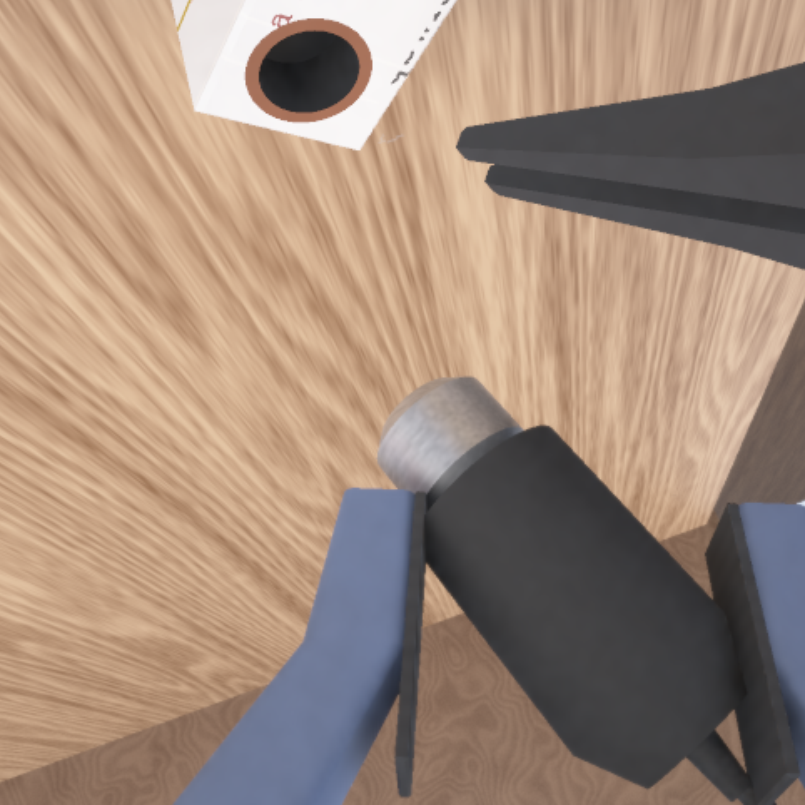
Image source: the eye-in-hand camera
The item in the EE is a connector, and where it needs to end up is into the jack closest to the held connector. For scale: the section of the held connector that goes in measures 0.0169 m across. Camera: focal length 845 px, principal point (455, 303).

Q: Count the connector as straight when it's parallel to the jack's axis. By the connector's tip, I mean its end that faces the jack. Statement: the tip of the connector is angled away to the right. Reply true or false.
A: false
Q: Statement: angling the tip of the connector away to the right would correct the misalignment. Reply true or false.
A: true
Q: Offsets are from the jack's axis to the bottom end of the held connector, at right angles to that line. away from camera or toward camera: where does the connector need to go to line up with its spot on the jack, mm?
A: toward camera, 1.7 mm
